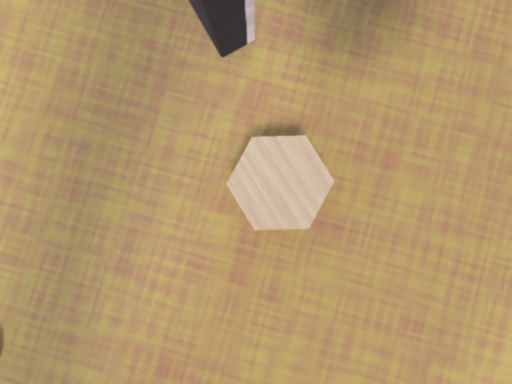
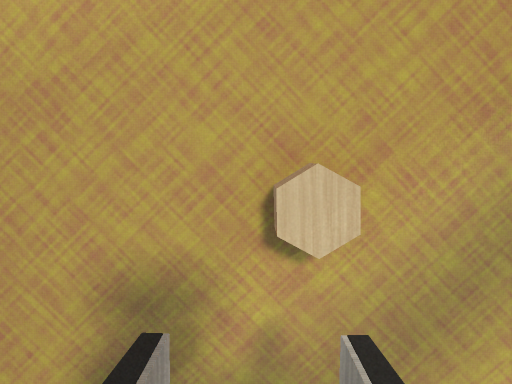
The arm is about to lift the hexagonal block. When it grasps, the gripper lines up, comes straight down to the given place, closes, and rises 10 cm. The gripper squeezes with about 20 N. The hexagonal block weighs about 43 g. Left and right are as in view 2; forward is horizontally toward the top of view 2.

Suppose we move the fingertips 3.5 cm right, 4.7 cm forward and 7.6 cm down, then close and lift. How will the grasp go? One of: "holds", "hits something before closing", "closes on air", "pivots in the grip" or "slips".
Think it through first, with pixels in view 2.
Open fingertips: (262, 206) and (372, 207)
Their height above the table: 3.8 cm
Way in: clear.
Between the pads: nothing. They close 0.4 cm short of it.
Answer: closes on air
